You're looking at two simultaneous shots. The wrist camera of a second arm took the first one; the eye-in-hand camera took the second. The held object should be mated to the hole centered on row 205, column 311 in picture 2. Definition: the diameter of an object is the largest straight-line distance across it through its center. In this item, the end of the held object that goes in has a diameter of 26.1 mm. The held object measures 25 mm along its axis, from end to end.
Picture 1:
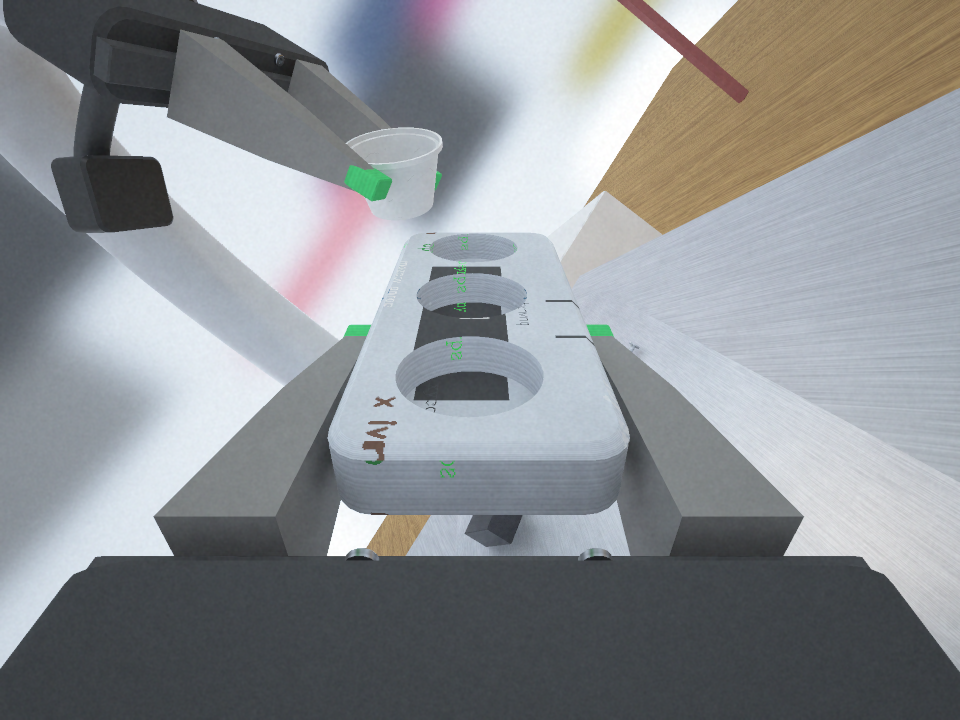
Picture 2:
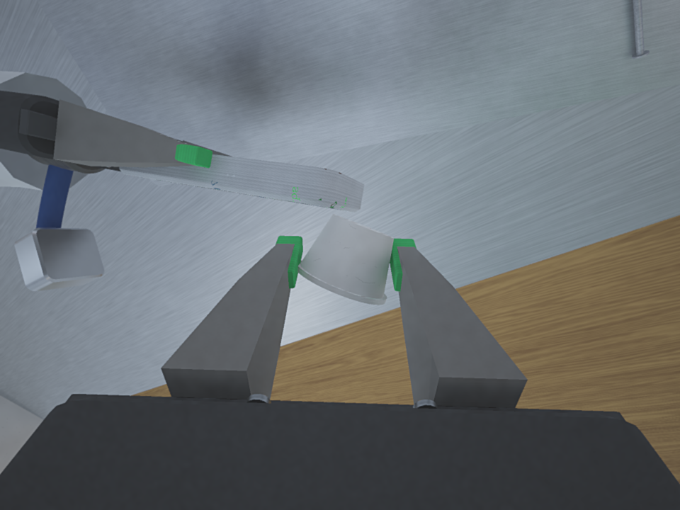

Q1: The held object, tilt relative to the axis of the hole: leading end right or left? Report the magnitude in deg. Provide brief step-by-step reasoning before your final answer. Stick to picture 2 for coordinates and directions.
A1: Leading end at (363, 225)
20 mm back along its center line: (344, 271)
If it were straight, that would be at (354, 274)
The difference has a component of 10.2 px left
At about 2.47 px/mm, that's 10.2 / 2.47 = 4.1 mm
Its rear end leans asin(4.1 / 20) = 12° that way, so its leading end points right
So: 12 degrees right
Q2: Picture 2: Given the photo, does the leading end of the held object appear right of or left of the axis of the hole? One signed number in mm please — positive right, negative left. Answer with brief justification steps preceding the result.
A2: Leading end at (363, 225), hole at (311, 205)
Gap along the axis ≈ 5.2 mm
Pushed straight in, it lands at (365, 212)
Its miss has a component of 54.1 px right
Scale that way ≈ 2.2 px/mm
Offset = 54.1 / 2.2 = 24.6 mm
So: 24.6
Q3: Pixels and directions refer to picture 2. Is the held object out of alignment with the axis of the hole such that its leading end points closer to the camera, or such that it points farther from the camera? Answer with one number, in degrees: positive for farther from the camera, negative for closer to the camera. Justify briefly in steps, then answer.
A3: If it were straight, the held object would be seen about 91° from end-on
It's seen about 91° from end-on
Its rear end leans 91 - 91 = 0°
So: 0
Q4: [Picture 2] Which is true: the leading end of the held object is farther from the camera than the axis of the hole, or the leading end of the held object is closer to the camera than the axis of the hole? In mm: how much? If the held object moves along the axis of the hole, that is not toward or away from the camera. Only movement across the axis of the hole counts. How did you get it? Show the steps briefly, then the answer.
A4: Picture 2: leading end at (363, 225), hole at (311, 205)
Picture 1: leading end at (402, 205), hole at (473, 246)
Let g be the gap along the axis, d the offset away from picture 2's camera, and s the offset to the right in picture 2
s ≈ 24.6 mm
In picture 2 it looks 4.8 mm out along the axis: 1.0 g + 0.01 d = 4.8
In picture 1 it looks -29.8 mm across the axis (right is positive): 0.93 d + 0.37 s = -29.8
Solving: g = 5.2 mm, d = -41.8 mm
So: 41.8 mm closer
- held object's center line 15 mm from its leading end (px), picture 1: (396, 170)
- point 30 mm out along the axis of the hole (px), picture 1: (472, 158)
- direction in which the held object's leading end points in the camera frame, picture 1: [0.06, 0.74, 0.67]
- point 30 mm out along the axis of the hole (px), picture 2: (302, 262)
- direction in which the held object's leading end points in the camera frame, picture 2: [0.36, -0.92, -0.11]
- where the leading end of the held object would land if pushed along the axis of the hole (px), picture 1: (403, 218)
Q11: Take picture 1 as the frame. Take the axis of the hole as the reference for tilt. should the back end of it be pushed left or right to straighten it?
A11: right
